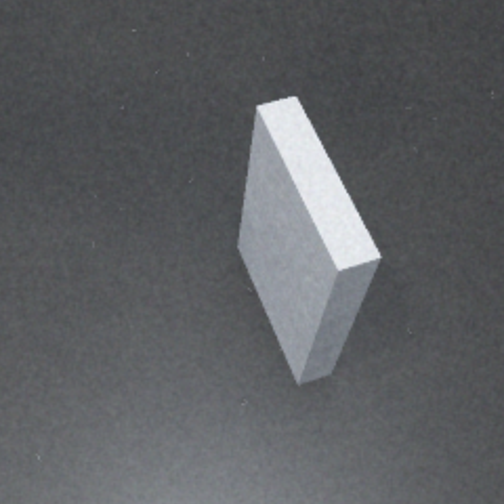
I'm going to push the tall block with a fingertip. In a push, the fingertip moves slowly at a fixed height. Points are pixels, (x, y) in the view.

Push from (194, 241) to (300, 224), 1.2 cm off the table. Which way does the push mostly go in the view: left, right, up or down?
right

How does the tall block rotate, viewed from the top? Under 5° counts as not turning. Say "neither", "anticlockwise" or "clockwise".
clockwise
